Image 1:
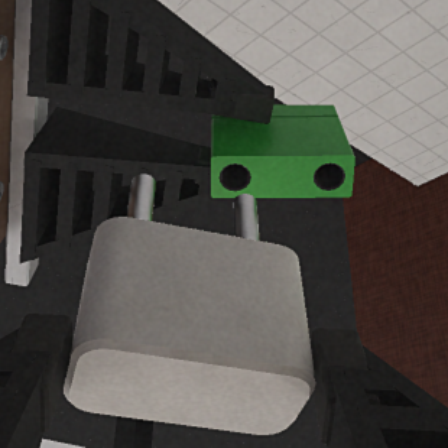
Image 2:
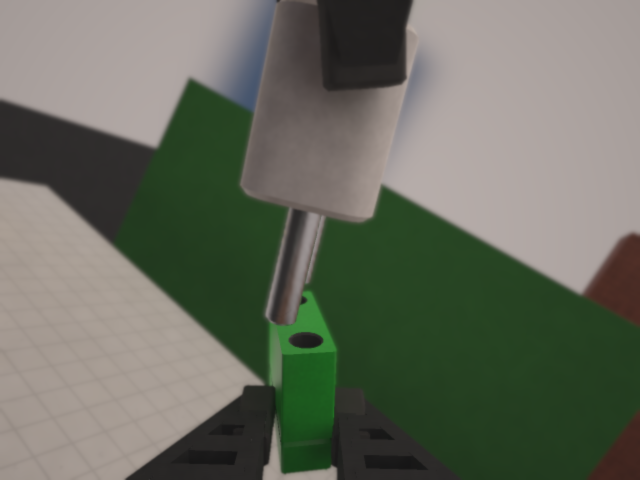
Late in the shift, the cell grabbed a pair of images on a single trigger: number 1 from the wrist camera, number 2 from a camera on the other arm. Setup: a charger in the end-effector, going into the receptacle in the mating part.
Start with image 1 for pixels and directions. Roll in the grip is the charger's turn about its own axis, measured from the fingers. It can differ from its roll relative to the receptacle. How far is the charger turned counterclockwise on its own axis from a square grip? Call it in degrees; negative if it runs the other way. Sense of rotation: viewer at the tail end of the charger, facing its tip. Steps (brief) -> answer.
Across its tip, its midline runs from (132, 179) to (255, 202)
Square in the fingers, that would run from (131, 188) to (257, 193)
So it's rolled about 12° clockwise
=> -12

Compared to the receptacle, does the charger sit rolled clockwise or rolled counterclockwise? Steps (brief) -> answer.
Across its tip, its midline runs from (132, 179) to (255, 202)
Matched to the receptacle, that would run from (131, 191) to (258, 190)
So it's rolled about 16° clockwise
=> clockwise

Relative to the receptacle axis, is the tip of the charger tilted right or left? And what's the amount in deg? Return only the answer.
0°

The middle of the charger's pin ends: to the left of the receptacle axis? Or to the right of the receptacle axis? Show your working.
Tip at (194, 191), receptacle at (282, 177)
Gap along the axis ≈ 11.5 mm
Pushed straight in, it lands at (196, 160)
Its miss has a component of 84.3 px left
Scale that way ≈ 4.99 px/mm
Offset = 84.3 / 4.99 = 16.9 mm
=> left

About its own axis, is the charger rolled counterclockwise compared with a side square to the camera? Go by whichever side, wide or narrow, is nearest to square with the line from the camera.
no

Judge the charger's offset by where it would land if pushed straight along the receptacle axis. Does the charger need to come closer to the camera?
No.

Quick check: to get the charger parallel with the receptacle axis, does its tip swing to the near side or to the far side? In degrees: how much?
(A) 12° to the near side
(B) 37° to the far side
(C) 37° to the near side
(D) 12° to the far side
D

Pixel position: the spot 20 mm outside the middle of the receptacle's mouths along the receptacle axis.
(292, 236)

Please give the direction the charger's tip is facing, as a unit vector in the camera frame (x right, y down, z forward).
[-0.01, -0.58, 0.81]

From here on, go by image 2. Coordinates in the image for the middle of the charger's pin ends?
(290, 298)

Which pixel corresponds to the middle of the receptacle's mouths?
(298, 318)

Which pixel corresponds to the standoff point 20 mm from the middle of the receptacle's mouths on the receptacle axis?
(300, 222)

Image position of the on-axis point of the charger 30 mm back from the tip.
(334, 108)

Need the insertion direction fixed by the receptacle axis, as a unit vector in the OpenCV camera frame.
[-0.03, 0.96, 0.26]

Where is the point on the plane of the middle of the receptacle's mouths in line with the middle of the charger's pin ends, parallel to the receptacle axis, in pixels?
(289, 363)
